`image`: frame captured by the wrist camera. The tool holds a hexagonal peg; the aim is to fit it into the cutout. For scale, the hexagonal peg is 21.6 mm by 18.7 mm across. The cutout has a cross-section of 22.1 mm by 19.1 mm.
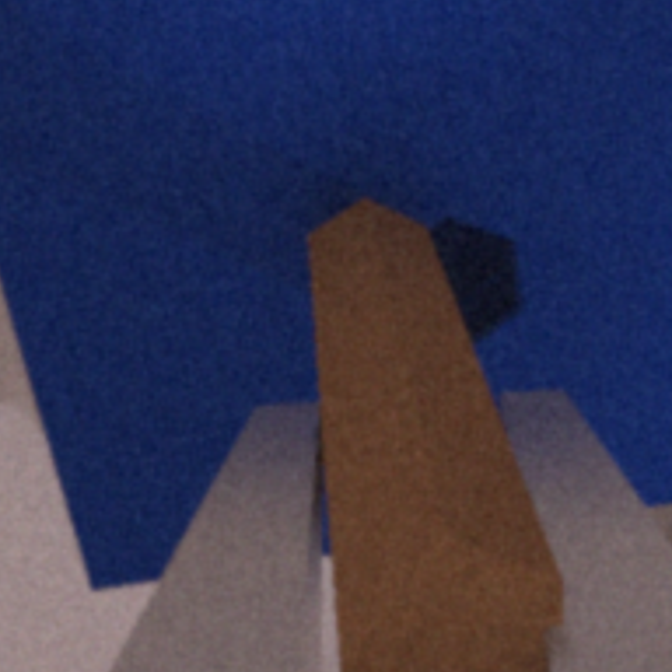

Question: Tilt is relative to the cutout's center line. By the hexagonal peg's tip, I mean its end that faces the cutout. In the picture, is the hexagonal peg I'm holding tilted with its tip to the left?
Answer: Yes
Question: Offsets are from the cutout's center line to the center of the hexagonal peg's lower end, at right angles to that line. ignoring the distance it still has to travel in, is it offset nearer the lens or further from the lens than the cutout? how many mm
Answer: nearer the lens, 5.9 mm
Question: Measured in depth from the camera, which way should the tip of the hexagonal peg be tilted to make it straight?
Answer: Toward the camera
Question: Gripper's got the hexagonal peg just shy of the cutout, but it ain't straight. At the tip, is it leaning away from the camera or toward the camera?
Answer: Away
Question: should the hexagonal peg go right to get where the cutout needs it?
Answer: yes
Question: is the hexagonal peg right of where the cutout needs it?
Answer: no
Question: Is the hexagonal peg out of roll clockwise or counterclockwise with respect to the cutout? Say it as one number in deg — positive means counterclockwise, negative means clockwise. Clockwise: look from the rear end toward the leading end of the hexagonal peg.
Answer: -6
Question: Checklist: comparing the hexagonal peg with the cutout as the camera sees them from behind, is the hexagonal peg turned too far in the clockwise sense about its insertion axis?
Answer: Yes
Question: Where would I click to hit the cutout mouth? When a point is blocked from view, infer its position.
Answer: [455, 285]
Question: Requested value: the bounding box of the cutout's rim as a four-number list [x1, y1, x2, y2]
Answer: [393, 224, 516, 343]
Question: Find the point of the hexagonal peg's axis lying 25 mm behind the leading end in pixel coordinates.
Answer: [380, 317]
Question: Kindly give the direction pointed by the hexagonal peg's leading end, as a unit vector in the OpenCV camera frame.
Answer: [-0.10, -0.34, 0.93]
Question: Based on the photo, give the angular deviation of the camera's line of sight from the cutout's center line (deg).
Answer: 22°
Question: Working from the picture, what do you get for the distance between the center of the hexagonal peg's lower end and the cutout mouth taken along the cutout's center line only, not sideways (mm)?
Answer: 0.9 mm
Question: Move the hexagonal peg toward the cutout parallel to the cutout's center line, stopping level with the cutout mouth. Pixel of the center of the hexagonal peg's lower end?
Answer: [369, 261]
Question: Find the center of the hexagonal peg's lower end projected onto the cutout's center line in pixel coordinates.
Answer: [456, 287]
